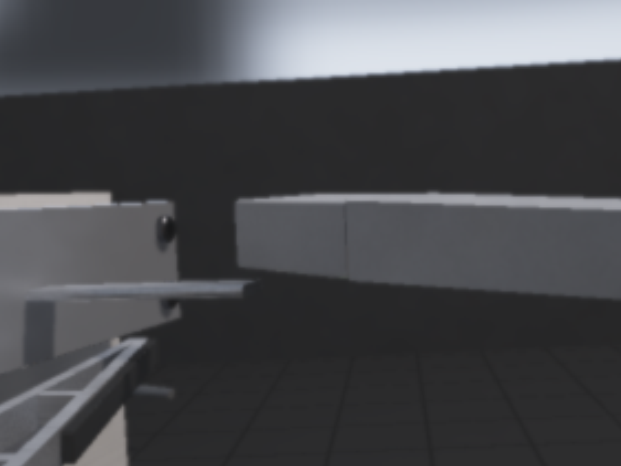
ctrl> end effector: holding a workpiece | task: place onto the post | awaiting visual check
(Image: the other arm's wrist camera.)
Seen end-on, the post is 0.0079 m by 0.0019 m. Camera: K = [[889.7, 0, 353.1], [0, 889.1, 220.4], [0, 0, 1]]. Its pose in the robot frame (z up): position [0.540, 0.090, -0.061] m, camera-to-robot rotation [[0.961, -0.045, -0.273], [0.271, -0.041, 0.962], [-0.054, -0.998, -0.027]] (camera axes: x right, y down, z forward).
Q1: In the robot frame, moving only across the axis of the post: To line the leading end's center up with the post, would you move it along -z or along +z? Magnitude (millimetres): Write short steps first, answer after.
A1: Move down in the image ≈ 8.4 mm, along [0.00, -0.07, -1.00]
Move farther from the camera ≈ 1.4 mm, along [0.00, 1.00, -0.07]
z: 8.4 × -1.0 + 1.4 × -0.07 = -8.5 mm
Answer: -z, 8.5 mm
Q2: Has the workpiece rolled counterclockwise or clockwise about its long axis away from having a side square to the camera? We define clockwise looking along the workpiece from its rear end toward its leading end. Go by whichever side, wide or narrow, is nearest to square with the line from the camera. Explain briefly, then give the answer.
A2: Across its leading end, its midline runs from [278, 197] to [281, 261]
Square to the camera, that would run from [281, 197] to [278, 262]
So it's rolled about 7° counterclockwise
Answer: Counterclockwise
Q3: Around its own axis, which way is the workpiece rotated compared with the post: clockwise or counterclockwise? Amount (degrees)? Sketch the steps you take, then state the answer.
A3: Across its leading end, its midline runs from [278, 197] to [281, 261]
Matched to the post, that would run from [278, 197] to [280, 262]
So it's rolled about 2° counterclockwise
Answer: Counterclockwise, 2°
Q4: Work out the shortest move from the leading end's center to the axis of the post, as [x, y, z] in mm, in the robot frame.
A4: [0.0, 0.8, -8.4]
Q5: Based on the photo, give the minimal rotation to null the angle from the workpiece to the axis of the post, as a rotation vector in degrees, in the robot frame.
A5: [0, -2, 33]
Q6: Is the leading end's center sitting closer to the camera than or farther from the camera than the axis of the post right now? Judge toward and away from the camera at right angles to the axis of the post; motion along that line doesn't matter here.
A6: Closer
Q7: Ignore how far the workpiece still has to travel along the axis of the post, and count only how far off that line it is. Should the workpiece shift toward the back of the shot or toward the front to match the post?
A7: Toward the back
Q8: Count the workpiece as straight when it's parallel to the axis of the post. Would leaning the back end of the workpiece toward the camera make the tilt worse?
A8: Yes
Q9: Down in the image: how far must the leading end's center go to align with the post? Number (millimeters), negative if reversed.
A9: 8.4
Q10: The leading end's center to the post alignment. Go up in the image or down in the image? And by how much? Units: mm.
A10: Down, 8.4 mm
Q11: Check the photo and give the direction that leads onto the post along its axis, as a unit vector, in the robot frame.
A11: [-1.00, 0.00, 0.00]
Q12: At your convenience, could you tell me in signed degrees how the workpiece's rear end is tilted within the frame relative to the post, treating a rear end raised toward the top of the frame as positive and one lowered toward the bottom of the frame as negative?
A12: -4°
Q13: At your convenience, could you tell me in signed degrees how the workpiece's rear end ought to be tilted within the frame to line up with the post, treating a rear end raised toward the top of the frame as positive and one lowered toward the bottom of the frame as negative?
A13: +4°
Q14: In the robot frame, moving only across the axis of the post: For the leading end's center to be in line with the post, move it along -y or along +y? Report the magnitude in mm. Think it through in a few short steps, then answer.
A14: Move down in the image ≈ 8.4 mm, along [0.00, -0.07, -1.00]
Move farther from the camera ≈ 1.4 mm, along [0.00, 1.00, -0.07]
y: 8.4 × -0.07 + 1.4 × 1.0 = 0.8 mm
Answer: +y, 0.8 mm
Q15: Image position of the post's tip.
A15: [252, 288]
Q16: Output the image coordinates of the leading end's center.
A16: [279, 229]
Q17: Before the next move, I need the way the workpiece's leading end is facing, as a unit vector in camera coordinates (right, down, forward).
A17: [-0.67, -0.02, 0.75]
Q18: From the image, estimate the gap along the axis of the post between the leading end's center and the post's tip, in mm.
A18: 5.0 mm
